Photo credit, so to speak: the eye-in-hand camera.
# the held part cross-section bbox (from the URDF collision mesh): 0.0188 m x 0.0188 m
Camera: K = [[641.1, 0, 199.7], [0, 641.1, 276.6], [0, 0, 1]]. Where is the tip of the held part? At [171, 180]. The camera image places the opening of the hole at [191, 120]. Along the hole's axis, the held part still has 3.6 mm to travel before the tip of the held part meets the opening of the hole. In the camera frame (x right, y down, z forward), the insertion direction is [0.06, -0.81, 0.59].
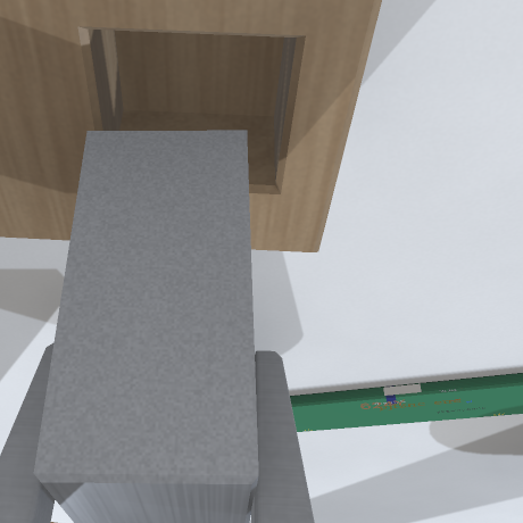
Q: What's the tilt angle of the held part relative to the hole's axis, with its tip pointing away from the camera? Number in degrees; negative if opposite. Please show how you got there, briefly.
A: Tip at [171, 180]
30 mm back along its center line: [160, 397]
If it were straight, that would be at [146, 390]
The difference has a component of 6.0 px further from the camera
At about 4.2 px/mm, that's 6.0 / 4.2 = 1.4 mm
Its back end leans asin(1.4 / 30) = 3° that way, so its tip points nearer to the camera
Answer: -3

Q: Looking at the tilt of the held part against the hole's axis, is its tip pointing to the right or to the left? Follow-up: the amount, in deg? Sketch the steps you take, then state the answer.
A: Tip at [171, 180]
30 mm back along its center line: [160, 397]
If it were straight, that would be at [146, 390]
The difference has a component of 13.8 px to the right
At about 9.66 px/mm, that's 13.8 / 9.66 = 1.4 mm
Its back end leans asin(1.4 / 30) = 3° that way, so its tip points to the left
Answer: 3° left

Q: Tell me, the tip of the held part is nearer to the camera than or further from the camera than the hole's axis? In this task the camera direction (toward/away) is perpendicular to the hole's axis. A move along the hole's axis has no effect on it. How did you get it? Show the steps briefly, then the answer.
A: Tip at [171, 180], hole at [191, 120]
Gap along the axis ≈ 3.6 mm
Pushed straight in, it lands at [173, 161]
Its miss has a component of 42.4 px further from the camera
Scale that way ≈ 5.86 px/mm
Offset = 42.4 / 5.86 = 7.2 mm
Answer: further

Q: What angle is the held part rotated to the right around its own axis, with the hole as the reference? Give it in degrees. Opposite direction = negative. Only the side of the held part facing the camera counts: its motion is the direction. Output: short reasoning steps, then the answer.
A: Across its tip, its midline runs from [104, 180] to [239, 180]
Matched to the hole, that would run from [103, 179] to [239, 181]
So it's rolled about 1° to the left
Answer: -1
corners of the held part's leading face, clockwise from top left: [93, 130], [241, 130], [237, 222], [113, 222]
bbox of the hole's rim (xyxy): [86, 33, 296, 190]
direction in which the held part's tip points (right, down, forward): [0.02, -0.84, 0.55]
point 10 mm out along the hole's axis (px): [185, 178]
